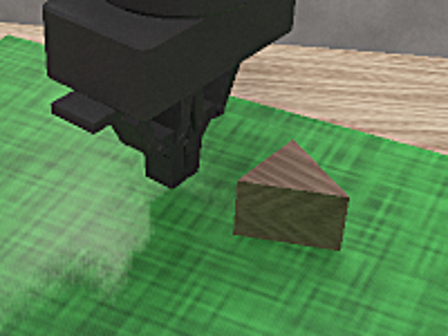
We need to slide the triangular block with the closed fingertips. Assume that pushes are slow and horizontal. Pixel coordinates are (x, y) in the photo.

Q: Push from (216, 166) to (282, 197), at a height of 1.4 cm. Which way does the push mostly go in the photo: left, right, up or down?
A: right

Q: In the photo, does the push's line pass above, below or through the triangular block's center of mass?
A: Through it

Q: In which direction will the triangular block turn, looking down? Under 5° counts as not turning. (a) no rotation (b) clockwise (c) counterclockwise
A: a
